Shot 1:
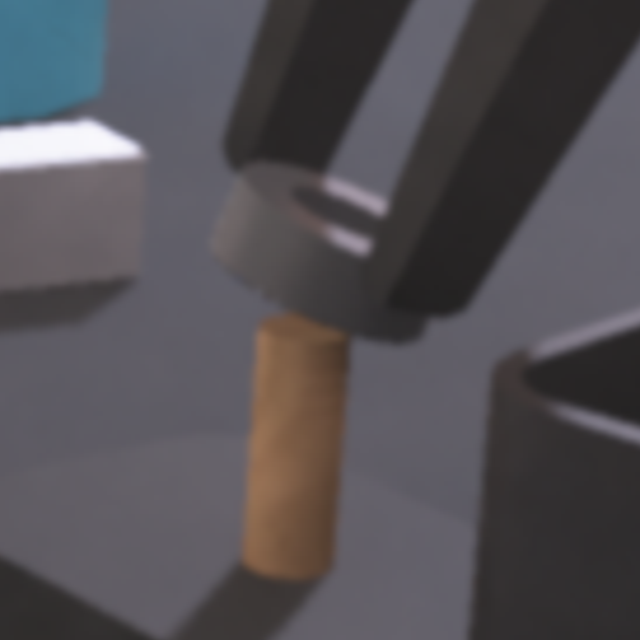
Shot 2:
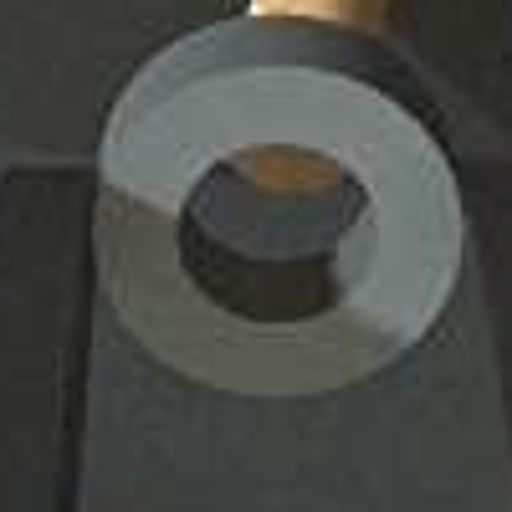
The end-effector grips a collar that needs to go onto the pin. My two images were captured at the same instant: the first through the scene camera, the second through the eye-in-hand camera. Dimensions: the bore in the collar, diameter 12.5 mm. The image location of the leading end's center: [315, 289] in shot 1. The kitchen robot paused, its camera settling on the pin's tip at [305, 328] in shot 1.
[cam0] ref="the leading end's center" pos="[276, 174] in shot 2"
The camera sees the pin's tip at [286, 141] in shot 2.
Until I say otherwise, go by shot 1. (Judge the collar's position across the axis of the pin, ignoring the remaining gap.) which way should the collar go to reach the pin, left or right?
left

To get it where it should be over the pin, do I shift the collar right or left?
left

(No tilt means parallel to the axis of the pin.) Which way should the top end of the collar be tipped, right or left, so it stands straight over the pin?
It should be tipped left.

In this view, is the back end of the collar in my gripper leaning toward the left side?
No

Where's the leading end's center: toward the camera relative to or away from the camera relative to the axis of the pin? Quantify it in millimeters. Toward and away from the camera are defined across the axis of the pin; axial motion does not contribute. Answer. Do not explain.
0 mm

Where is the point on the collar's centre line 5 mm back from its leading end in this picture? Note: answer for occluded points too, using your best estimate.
[336, 244]

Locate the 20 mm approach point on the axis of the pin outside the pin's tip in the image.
[319, 131]

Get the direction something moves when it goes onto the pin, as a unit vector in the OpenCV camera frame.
[-0.03, 0.95, 0.31]

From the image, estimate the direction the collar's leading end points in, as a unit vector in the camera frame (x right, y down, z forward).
[-0.37, 0.87, 0.33]

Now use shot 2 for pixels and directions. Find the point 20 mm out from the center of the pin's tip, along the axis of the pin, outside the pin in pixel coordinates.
[231, 369]

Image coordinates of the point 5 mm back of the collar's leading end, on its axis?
[277, 210]

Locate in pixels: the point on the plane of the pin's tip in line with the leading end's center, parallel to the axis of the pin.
[286, 132]

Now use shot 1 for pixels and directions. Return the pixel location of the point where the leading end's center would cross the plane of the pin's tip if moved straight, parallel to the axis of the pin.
[312, 327]

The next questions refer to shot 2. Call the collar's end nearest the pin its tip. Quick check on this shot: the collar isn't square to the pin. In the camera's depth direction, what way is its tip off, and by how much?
Away from the camera, 18.6°

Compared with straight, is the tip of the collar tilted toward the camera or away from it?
The tip is tilted 18.6° away from the camera.
